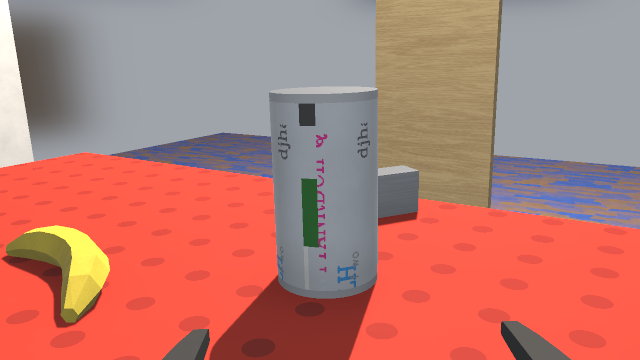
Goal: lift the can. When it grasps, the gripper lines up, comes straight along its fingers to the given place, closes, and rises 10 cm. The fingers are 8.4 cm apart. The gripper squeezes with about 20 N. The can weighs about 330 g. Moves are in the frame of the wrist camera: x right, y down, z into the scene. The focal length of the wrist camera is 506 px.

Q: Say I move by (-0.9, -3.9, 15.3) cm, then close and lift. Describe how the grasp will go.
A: It slips out as the fingers close.

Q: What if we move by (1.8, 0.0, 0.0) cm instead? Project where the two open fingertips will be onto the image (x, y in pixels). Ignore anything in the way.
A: (271, 332) and (563, 325)

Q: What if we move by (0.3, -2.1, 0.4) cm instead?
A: (221, 259) and (504, 251)

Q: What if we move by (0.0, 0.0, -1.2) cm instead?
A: (200, 347) and (516, 339)

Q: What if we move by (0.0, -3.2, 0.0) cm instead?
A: (209, 224) and (500, 216)

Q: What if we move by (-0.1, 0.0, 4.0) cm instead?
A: (230, 300) and (458, 294)

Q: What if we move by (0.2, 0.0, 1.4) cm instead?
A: (224, 321) and (491, 314)

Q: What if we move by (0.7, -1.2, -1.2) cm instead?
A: (227, 302) and (544, 294)

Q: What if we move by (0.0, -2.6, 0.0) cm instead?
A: (209, 244) and (500, 236)
